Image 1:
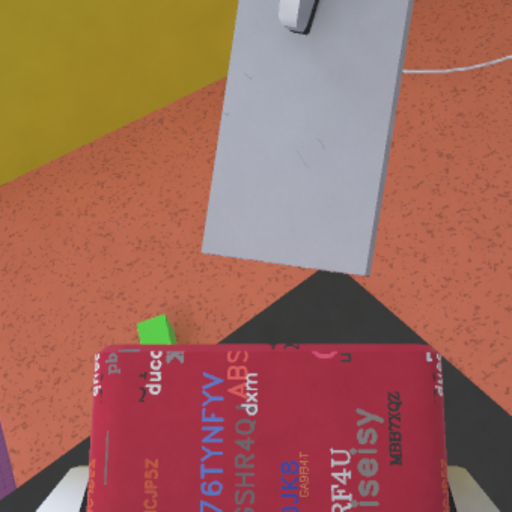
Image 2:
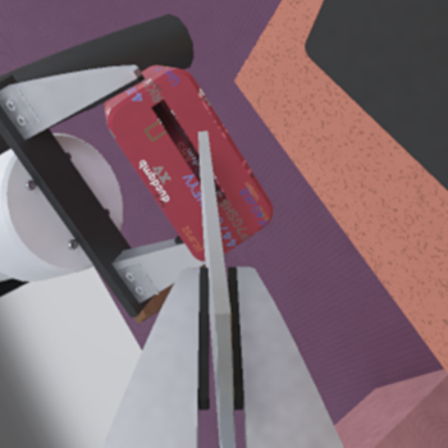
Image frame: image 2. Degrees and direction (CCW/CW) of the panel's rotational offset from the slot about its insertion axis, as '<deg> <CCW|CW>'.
28 CW
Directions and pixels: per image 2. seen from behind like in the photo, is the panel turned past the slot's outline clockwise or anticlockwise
clockwise
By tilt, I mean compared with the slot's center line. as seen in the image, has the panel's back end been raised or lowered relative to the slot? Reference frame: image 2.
it's been lowered.
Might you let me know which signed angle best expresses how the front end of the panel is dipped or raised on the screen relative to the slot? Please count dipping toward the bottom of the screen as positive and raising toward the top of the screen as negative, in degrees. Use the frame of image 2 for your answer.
-15°
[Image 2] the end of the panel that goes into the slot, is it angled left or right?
right
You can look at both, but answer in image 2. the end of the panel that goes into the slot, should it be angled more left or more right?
left
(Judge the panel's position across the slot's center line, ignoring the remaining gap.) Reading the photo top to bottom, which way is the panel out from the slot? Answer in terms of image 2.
Toward the bottom
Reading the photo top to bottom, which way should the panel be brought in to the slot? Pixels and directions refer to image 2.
Toward the top
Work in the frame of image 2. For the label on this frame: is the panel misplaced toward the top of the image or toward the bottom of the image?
Bottom
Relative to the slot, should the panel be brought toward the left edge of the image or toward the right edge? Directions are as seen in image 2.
It should be brought toward the left edge.
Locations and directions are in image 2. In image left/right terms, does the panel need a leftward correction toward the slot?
Yes
